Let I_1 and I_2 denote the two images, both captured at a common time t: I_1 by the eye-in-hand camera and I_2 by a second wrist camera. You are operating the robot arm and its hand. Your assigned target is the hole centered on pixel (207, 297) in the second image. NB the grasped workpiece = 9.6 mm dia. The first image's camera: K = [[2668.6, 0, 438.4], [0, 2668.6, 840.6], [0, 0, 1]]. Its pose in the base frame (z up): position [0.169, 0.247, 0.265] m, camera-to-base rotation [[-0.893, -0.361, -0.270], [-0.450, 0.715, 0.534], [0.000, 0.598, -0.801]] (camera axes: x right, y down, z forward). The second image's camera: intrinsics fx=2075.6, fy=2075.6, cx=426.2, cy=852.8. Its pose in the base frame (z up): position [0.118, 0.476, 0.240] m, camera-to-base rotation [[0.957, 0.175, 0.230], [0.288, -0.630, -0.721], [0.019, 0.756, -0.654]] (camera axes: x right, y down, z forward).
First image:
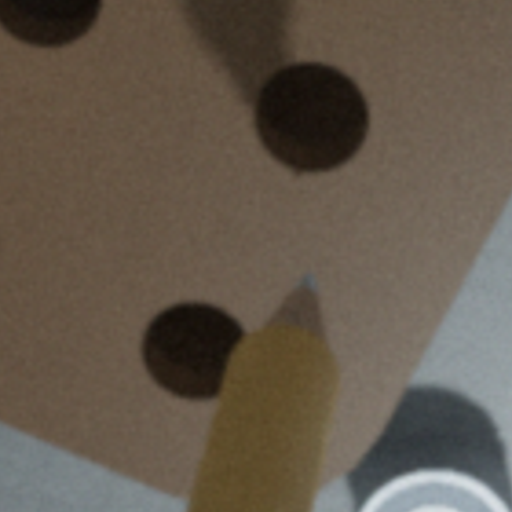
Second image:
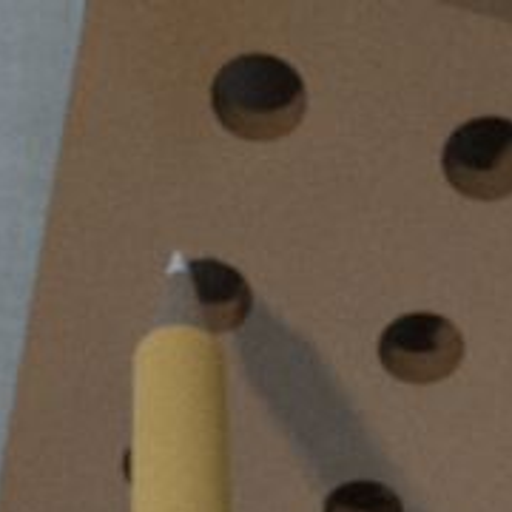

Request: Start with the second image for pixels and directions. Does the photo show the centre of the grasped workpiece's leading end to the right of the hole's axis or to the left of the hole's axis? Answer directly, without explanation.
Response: Left

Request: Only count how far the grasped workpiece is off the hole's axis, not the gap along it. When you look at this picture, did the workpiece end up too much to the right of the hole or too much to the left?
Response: left

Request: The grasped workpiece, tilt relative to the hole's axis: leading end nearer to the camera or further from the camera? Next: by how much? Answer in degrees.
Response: Further, 1 degree

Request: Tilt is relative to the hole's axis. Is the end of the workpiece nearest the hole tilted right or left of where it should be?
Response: left

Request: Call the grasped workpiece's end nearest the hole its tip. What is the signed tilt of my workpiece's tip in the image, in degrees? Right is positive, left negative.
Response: -4°

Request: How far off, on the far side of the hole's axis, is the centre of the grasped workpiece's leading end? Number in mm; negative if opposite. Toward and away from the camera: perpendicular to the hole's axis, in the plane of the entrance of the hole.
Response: -11

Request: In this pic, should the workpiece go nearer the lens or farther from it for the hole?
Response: Farther
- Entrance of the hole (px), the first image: (311, 118)
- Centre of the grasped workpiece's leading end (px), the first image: (309, 277)
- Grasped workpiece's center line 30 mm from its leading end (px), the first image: (270, 430)
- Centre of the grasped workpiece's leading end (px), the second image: (178, 255)
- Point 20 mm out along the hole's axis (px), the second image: (198, 402)
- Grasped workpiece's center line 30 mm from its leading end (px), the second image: (181, 423)
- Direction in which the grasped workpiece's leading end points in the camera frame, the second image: [-0.09, -0.75, 0.65]
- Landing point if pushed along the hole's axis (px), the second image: (183, 211)
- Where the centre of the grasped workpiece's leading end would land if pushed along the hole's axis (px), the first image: (313, 237)

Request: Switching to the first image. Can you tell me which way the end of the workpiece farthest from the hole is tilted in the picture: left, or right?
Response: Left

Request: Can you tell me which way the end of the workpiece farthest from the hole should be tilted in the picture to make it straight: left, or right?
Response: Right
